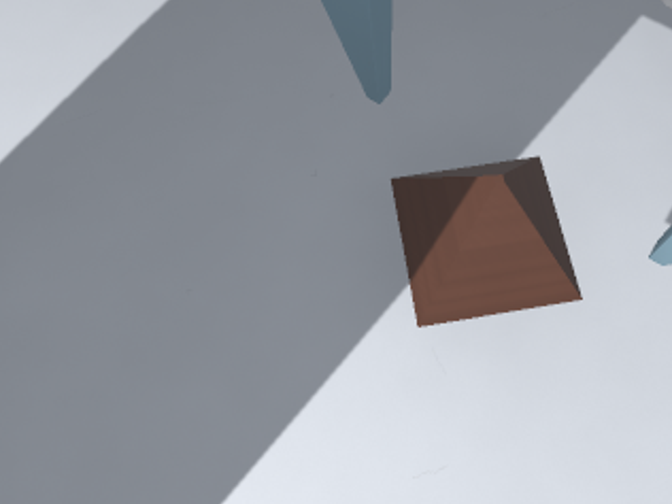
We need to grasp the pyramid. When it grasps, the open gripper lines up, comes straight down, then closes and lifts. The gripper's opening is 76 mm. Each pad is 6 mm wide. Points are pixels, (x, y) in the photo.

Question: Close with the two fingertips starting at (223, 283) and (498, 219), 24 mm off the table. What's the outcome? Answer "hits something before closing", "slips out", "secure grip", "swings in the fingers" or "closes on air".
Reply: hits something before closing
